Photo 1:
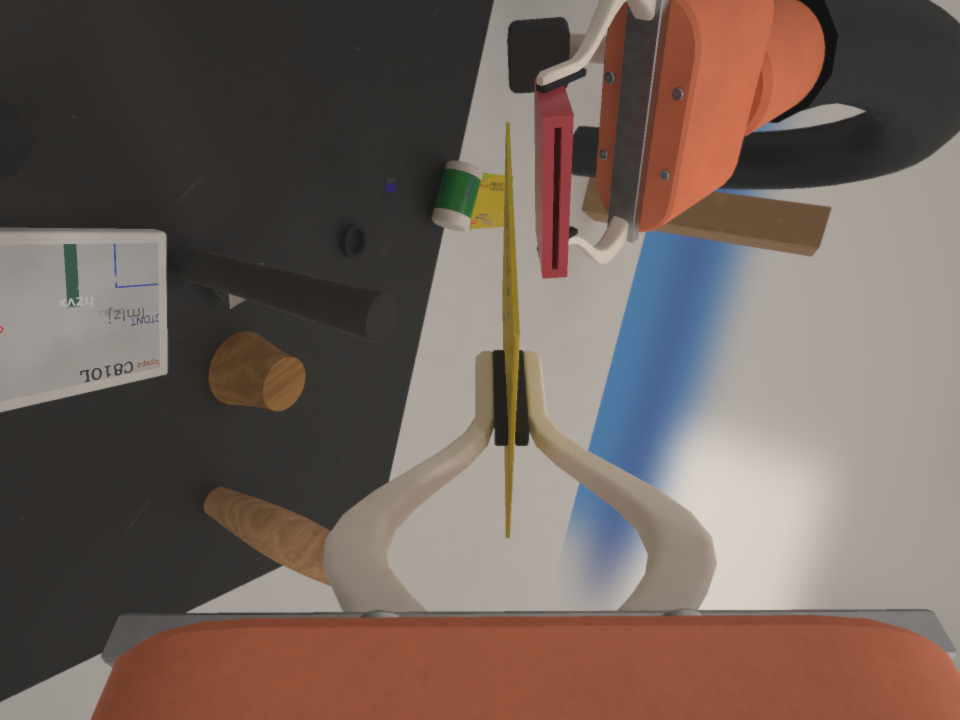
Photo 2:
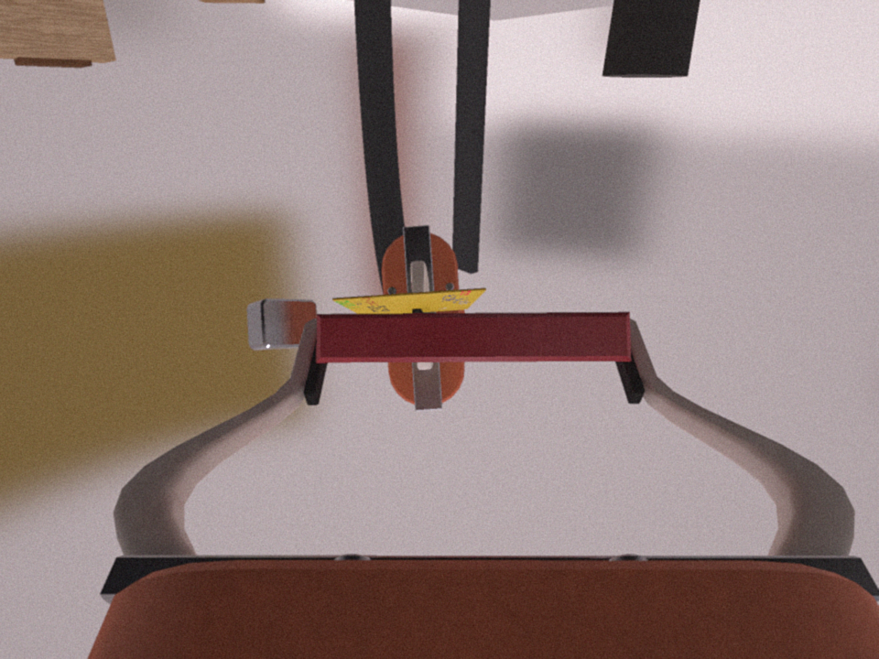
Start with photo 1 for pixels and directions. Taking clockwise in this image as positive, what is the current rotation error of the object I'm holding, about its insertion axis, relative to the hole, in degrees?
+3.7°
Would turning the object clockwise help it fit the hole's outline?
No.
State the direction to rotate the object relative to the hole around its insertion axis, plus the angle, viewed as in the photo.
counterclockwise, 3.7°
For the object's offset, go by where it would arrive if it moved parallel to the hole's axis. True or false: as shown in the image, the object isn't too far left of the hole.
False
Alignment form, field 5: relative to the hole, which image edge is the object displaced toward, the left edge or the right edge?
Left edge
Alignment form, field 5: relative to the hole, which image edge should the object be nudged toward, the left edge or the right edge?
Right edge
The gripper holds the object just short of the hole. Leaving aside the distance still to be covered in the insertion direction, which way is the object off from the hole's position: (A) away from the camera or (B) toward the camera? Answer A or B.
B
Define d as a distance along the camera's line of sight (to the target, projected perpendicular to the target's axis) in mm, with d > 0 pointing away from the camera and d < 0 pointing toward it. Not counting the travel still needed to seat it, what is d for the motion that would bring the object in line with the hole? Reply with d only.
20
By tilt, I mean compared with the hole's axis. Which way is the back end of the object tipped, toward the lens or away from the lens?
Toward the lens
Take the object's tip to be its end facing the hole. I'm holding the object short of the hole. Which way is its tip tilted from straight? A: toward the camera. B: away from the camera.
B
